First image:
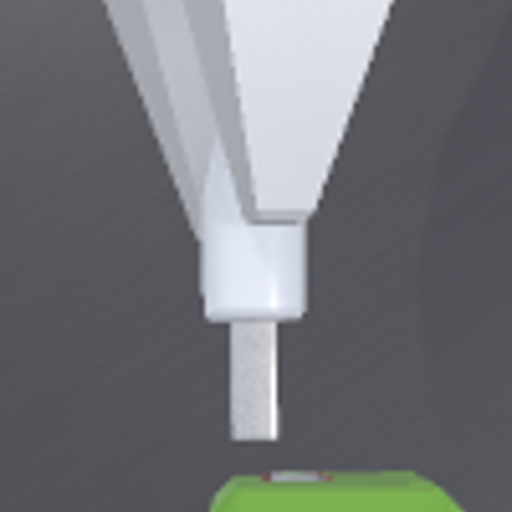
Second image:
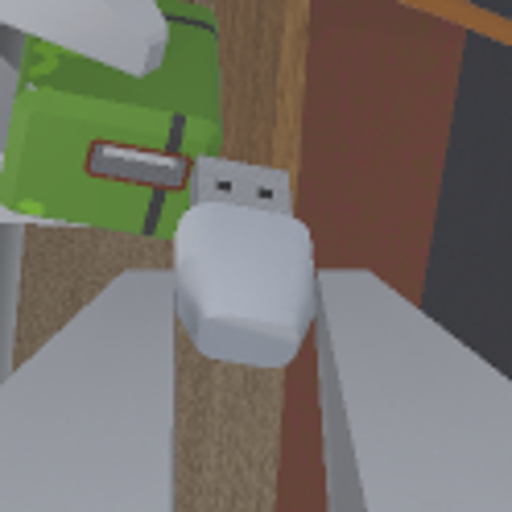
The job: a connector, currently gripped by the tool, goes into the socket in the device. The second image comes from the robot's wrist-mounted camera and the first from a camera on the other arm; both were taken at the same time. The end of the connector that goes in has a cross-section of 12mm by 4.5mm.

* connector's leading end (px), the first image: (254, 438)
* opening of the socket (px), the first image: (296, 477)
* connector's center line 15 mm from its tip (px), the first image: (253, 289)
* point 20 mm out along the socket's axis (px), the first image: (295, 261)
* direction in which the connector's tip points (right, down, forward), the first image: [0.01, 1.00, 0.04]
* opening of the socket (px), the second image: (138, 165)
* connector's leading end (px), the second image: (238, 175)
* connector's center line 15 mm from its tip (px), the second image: (242, 253)
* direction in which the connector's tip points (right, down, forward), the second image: [0.04, -0.64, 0.77]
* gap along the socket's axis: 3.2 mm
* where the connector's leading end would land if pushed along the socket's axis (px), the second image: (237, 160)
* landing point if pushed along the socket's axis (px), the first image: (255, 469)
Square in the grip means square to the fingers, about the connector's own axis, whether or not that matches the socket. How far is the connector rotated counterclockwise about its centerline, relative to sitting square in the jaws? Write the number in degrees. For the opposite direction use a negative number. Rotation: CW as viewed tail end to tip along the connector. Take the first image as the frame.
-14
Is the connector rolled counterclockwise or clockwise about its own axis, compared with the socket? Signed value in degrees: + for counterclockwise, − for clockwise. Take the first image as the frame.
0
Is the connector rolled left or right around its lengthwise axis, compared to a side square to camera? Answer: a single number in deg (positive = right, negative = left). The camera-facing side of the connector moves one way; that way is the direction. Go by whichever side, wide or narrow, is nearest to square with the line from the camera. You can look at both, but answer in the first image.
0
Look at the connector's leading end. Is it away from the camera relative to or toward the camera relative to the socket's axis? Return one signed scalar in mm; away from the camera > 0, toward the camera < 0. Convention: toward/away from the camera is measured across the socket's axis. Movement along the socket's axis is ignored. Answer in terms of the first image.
+12.4
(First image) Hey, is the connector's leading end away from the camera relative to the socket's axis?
yes
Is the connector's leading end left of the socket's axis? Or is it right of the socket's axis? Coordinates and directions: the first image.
left
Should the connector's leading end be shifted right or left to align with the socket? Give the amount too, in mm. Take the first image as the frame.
right, 4.0 mm
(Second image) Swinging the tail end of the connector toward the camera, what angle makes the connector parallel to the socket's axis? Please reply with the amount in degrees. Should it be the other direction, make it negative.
0
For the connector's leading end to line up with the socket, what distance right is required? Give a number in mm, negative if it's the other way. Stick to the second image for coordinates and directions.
-13.1
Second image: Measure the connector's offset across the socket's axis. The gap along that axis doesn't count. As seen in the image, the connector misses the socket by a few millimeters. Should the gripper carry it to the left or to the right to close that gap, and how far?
To the left, 13.1 mm
